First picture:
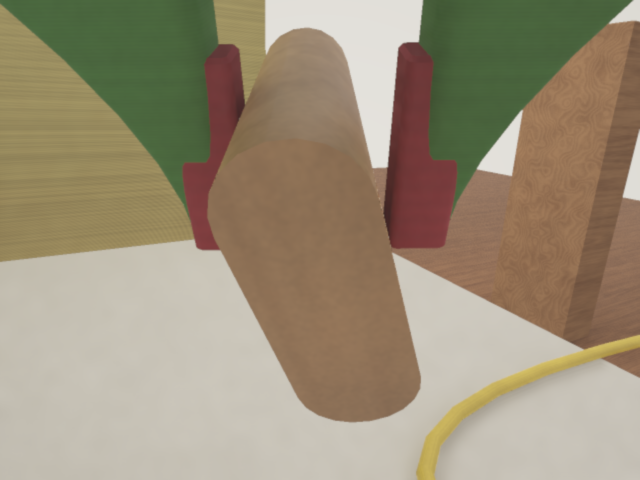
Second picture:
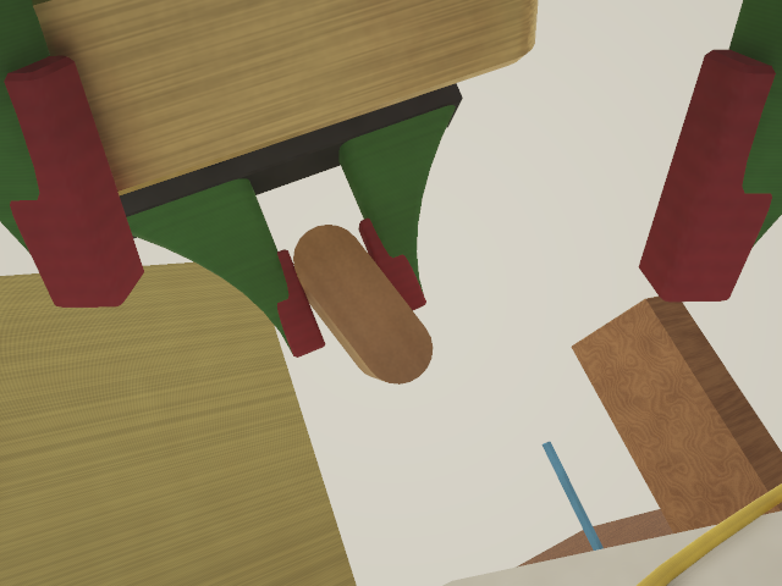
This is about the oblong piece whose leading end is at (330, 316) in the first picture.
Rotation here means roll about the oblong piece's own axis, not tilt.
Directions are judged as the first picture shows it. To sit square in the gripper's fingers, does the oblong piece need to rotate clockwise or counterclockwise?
Clockwise
